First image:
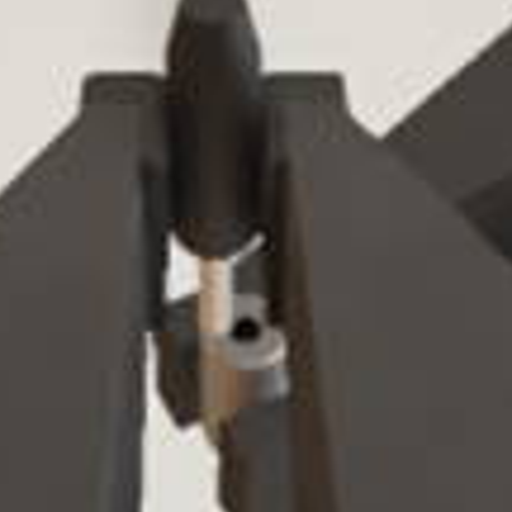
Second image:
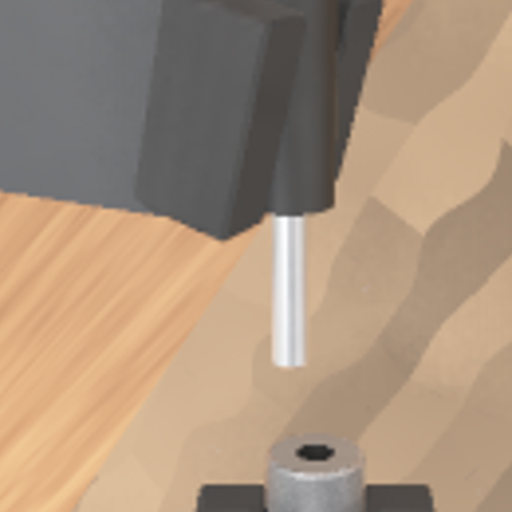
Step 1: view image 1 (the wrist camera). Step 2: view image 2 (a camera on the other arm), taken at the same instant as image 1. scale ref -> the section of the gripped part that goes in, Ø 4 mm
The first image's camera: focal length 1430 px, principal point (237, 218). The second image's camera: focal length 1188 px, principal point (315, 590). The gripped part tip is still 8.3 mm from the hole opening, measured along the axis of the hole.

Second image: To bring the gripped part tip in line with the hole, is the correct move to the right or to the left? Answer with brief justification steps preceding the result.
Tip at (290, 365), hole at (315, 452)
Gap along the axis ≈ 8.3 mm
Pushed straight in, it lands at (291, 431)
Its miss has a component of 24.4 px to the left
Scale that way ≈ 8.71 px/mm
Offset = 24.4 / 8.71 = 2.8 mm
=> right
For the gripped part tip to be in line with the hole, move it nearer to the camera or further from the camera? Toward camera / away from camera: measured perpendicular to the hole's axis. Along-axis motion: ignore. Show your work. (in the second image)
The second image: tip at (290, 365), hole at (315, 452)
The first image: tip at (216, 324), hole at (245, 330)
Let g be the gap along the axis, d the offset away from the second image's camera, and s the offset to the right in the second image
s ≈ -2.8 mm
In the second image it looks 9.8 mm out along the axis: 0.89 g + 0.45 d + 0.01 s = 9.8
In the first image it looks -3.5 mm across the axis (right is positive): -0.88 d - 0.48 s = -3.5
Solving: g = 8.3 mm, d = 5.5 mm
=> nearer
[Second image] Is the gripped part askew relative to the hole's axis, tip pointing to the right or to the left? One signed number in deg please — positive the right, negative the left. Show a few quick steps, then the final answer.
Tip at (290, 365)
20 mm back along its center line: (289, 183)
If it were straight, that would be at (289, 183)
The difference has a component of 0.0 px to the right
At about 9.65 px/mm, that's 0.0 / 9.65 = 0.0 mm
Its tail end leans asin(0.0 / 20) = 0° that way
=> 0
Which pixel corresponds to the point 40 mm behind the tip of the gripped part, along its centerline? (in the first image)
(213, 81)
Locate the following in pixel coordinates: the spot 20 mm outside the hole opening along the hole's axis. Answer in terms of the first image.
(246, 227)
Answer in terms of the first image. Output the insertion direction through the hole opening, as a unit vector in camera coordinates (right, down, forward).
[0.00, 0.64, 0.77]
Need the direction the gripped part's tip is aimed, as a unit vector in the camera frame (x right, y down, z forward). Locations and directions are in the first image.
[0.00, 0.64, 0.77]
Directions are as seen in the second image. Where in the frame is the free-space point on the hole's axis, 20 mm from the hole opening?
(316, 279)
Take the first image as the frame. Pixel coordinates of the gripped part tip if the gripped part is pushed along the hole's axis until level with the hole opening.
(216, 363)
